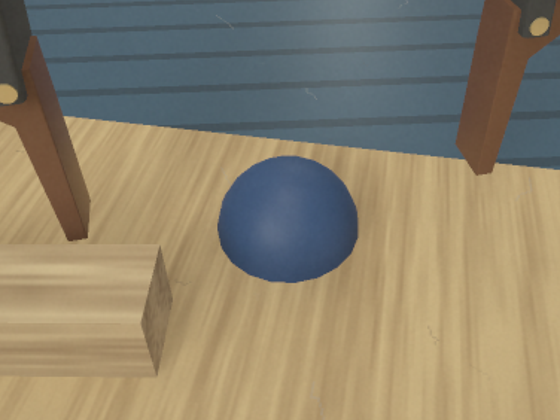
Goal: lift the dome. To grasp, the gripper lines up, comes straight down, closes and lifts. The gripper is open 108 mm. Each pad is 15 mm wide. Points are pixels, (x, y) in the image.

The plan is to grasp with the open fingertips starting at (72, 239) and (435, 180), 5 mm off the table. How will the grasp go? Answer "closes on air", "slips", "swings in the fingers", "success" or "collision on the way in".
success
